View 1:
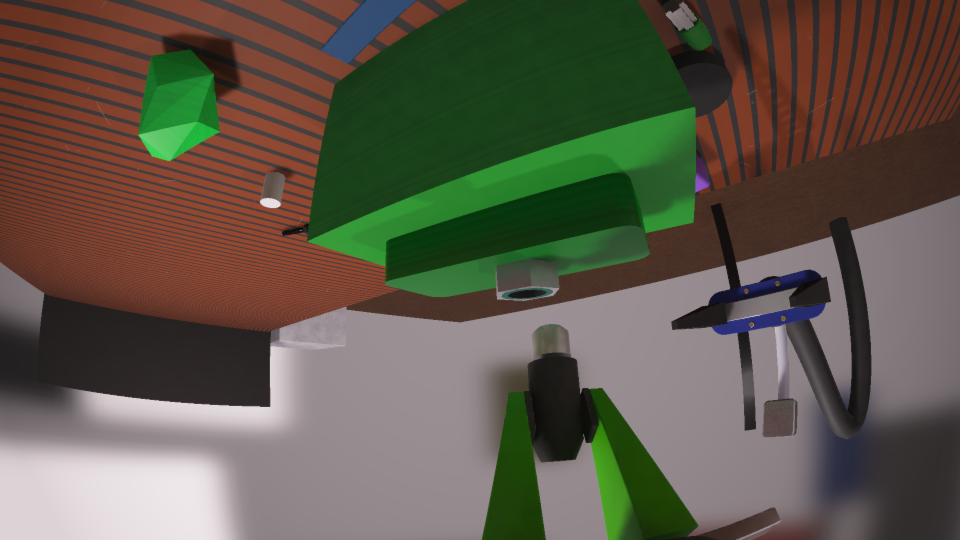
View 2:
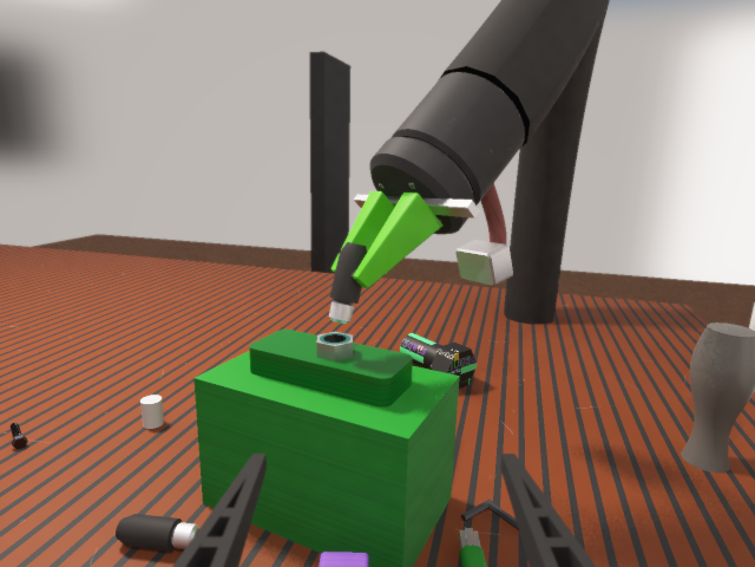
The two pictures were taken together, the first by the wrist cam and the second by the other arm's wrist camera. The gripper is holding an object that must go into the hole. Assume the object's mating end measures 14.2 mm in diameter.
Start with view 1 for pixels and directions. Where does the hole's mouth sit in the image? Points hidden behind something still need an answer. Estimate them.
[527, 294]

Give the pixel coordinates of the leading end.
[549, 329]

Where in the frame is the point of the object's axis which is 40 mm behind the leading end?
[557, 434]

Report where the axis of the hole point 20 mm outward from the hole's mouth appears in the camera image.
[531, 346]

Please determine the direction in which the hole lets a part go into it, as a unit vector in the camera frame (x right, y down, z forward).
[-0.05, -0.96, 0.28]

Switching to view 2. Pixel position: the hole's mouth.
[335, 338]

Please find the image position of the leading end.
[339, 321]

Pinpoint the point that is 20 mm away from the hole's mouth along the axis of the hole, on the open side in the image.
[335, 308]

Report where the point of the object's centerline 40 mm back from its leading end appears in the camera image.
[353, 259]

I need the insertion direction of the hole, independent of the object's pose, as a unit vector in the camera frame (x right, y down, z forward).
[-0.02, 0.97, 0.25]

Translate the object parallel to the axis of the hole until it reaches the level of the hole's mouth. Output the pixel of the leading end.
[339, 342]

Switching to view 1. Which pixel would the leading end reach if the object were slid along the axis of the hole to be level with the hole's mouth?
[546, 293]

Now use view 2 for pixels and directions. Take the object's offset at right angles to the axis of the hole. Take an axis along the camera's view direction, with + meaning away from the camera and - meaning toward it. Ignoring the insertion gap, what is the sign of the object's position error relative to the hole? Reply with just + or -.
-

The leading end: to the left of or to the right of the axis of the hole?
right

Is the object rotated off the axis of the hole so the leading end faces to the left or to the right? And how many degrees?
left, 12.3°

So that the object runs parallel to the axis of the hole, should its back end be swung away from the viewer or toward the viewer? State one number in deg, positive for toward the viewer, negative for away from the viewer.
10.4

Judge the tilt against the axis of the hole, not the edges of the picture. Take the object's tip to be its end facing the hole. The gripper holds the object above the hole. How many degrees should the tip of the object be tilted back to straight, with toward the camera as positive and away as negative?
-10.4°
